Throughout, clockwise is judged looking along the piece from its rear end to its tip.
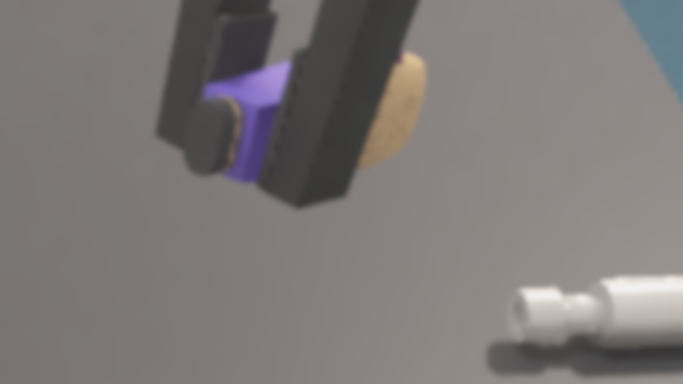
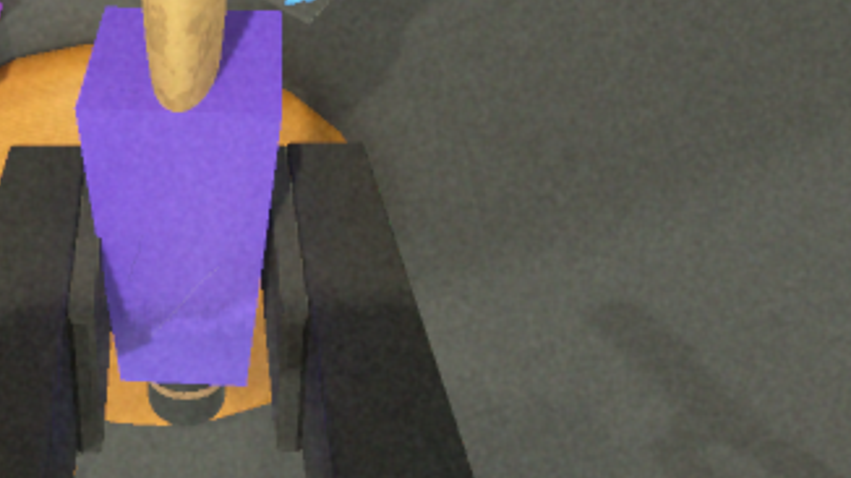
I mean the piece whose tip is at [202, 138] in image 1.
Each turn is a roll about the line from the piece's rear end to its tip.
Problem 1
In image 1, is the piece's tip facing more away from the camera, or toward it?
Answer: toward
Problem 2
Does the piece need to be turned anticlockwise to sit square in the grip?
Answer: yes
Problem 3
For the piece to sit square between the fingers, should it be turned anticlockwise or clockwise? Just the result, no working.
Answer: anticlockwise
